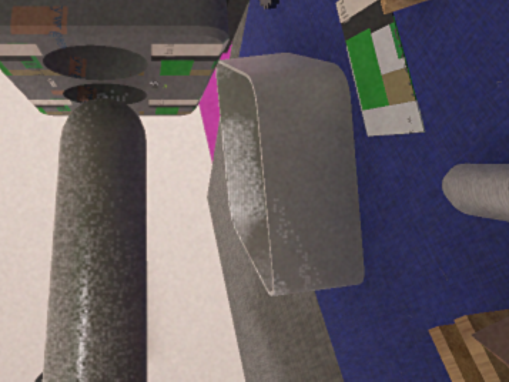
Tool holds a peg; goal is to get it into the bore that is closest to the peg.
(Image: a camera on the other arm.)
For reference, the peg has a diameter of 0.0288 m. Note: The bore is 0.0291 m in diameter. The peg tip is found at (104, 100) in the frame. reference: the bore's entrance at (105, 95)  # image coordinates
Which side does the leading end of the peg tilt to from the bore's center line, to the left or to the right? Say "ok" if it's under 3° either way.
ok

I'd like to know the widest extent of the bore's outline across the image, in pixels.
84 px

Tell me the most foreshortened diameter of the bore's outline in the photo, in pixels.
22 px

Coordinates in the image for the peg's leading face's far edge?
(104, 102)

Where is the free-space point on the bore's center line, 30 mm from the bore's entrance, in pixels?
(102, 186)

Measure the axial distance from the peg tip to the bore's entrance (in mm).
1.6 mm

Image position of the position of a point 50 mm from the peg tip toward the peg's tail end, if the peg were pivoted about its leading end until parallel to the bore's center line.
(99, 261)

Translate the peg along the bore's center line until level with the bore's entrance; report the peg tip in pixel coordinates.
(105, 95)
